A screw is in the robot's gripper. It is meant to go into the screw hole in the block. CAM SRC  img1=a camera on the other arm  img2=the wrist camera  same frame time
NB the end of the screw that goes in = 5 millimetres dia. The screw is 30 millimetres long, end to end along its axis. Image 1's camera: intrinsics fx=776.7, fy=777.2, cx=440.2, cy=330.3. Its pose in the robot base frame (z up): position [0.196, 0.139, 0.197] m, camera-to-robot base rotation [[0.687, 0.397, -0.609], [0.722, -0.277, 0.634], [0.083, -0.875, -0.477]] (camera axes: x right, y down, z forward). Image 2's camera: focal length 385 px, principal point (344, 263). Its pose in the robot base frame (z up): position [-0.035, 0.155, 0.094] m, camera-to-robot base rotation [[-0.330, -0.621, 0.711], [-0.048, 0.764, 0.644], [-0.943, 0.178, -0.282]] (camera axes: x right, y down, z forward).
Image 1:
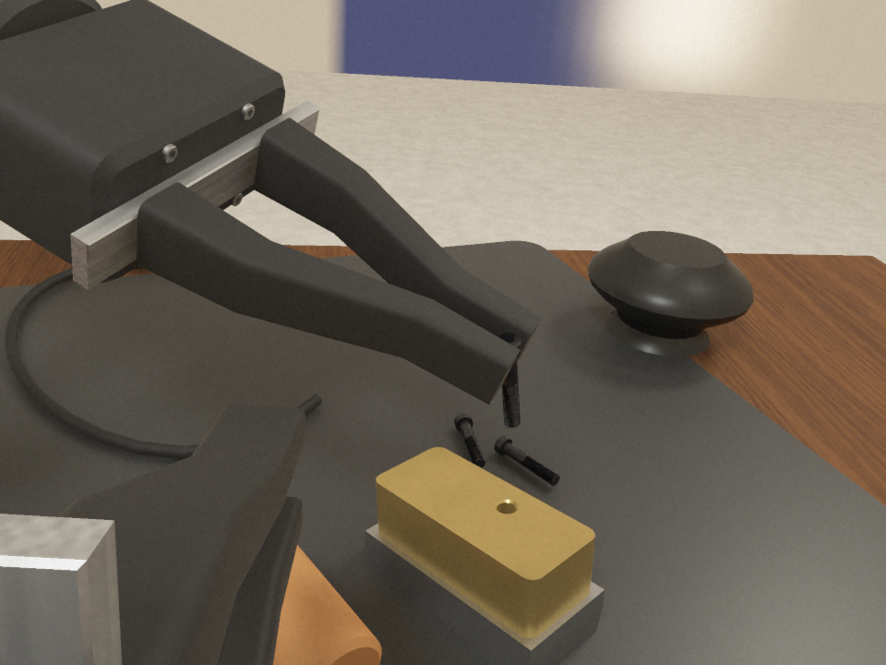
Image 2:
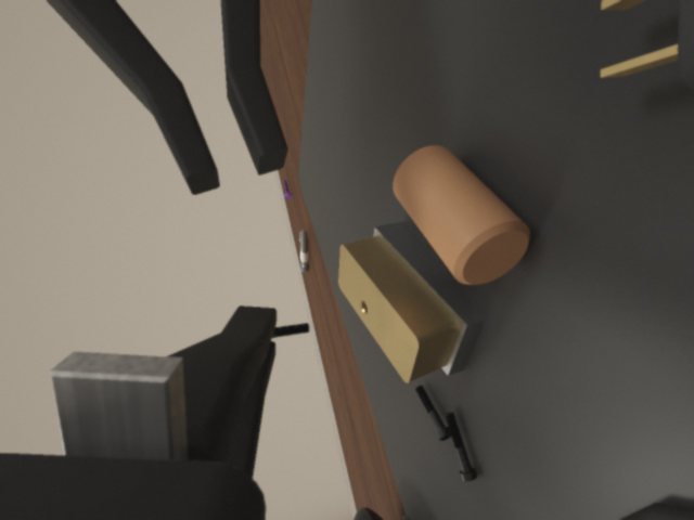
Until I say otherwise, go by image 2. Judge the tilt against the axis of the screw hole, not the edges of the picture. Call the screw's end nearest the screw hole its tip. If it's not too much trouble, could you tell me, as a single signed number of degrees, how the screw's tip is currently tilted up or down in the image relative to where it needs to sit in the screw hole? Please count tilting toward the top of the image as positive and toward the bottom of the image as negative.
-10°

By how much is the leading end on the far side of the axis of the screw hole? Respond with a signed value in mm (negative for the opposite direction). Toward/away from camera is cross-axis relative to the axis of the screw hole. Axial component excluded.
+1.0

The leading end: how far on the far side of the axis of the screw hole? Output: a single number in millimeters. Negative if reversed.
+1.0

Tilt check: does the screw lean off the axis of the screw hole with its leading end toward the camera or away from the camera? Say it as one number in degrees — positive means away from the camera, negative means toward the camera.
+6

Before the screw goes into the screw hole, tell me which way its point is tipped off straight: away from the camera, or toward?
Away

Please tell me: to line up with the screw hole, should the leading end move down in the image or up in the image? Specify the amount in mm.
up, 0.6 mm
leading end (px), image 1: (512, 422)
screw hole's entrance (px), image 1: (506, 506)
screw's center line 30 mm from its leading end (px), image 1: (507, 340)
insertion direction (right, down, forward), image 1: [0.01, 0.92, 0.40]
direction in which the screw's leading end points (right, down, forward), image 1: [0.10, 0.83, 0.55]
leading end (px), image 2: (308, 327)
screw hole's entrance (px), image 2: (364, 307)
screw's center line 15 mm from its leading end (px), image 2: (276, 332)
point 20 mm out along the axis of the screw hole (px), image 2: (327, 319)
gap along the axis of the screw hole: 29.7 mm
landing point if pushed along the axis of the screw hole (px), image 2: (363, 308)
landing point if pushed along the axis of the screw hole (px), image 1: (509, 505)
